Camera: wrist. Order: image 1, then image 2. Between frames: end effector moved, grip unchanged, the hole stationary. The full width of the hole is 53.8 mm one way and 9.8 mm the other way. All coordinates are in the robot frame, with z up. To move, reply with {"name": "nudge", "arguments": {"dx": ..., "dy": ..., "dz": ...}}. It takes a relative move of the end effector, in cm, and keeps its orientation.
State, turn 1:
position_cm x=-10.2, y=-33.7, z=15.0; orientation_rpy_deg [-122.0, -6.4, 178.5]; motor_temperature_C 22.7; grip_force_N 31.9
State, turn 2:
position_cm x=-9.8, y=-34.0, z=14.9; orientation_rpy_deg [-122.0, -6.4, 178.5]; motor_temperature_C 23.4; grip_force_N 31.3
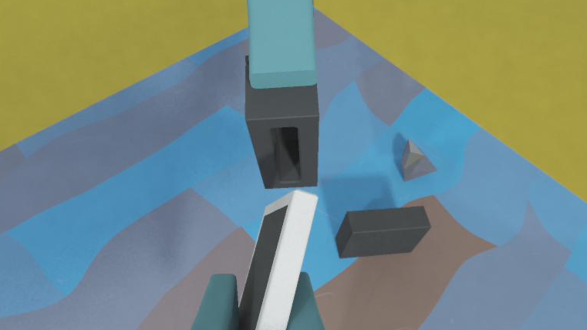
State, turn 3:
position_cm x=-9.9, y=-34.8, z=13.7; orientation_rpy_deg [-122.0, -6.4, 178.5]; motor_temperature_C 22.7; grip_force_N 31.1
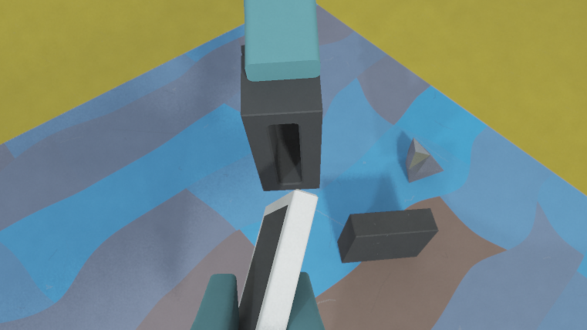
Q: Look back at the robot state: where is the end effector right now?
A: x=-9.9, y=-34.8, z=13.7
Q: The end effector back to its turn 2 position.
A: {"name": "nudge", "arguments": {"dx": 0.1, "dy": 0.8, "dz": 1.2}}
